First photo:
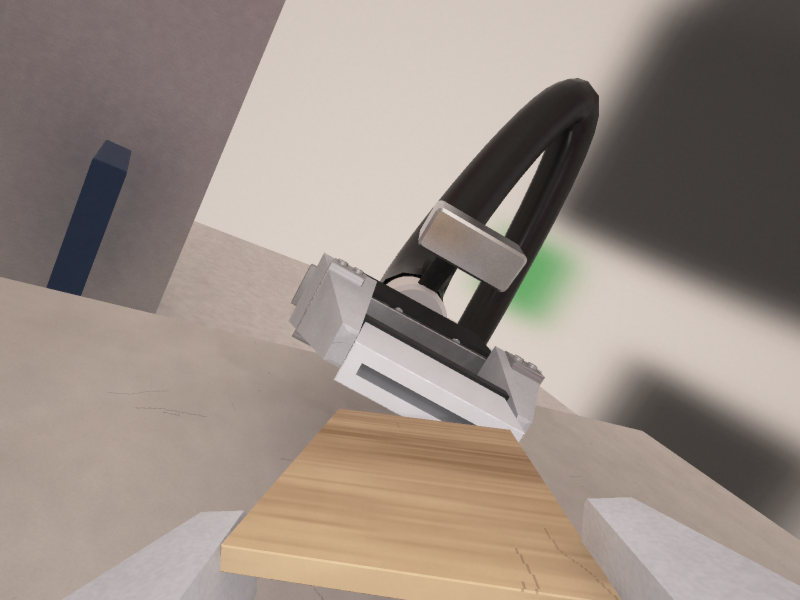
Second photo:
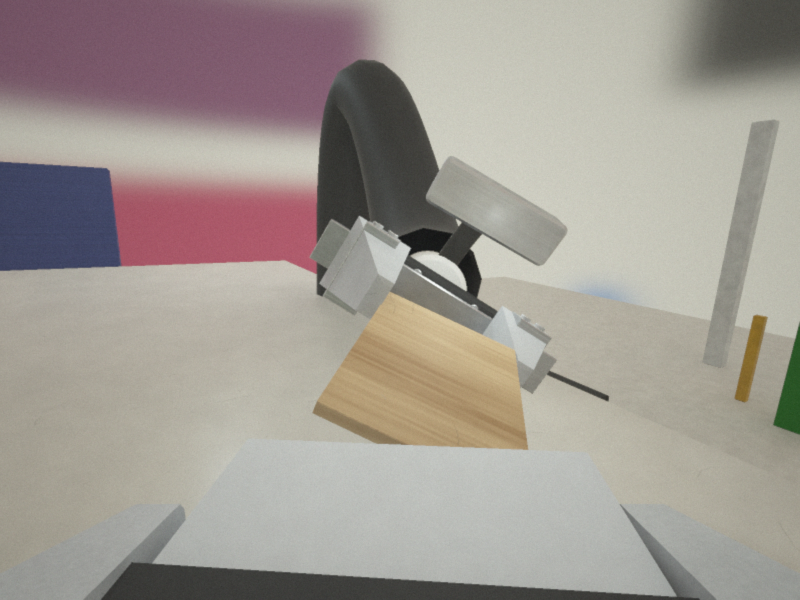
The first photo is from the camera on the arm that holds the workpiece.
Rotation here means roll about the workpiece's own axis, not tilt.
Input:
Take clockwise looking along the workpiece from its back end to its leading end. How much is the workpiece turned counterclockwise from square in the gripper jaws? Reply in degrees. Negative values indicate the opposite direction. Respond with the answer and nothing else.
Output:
-8
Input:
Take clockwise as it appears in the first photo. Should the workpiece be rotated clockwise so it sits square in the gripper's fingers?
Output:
No
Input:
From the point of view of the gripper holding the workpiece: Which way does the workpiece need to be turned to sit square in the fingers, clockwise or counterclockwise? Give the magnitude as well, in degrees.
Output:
Counterclockwise, 8 deg
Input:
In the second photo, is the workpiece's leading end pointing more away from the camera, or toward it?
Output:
Toward
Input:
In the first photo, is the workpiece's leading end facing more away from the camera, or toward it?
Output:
Away
